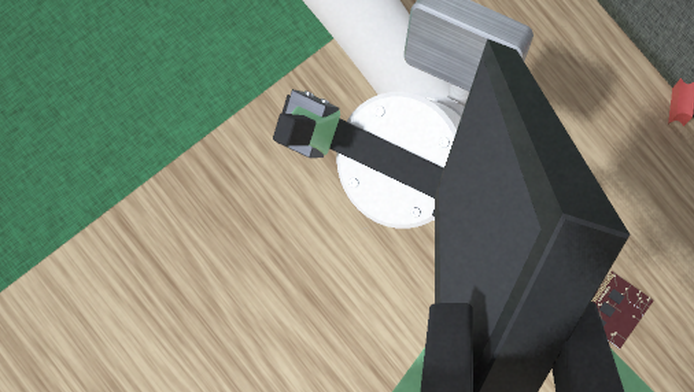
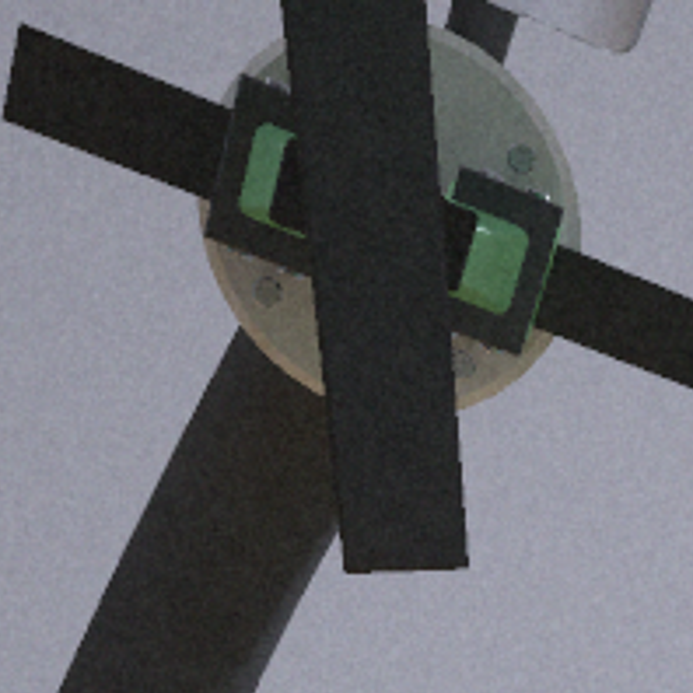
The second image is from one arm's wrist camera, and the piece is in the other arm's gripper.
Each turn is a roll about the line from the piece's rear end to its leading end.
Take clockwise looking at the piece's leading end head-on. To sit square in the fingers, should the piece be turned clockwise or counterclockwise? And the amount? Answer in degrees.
20.6° clockwise

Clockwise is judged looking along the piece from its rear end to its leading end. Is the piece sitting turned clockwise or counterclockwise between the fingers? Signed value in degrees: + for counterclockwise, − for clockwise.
-20.6
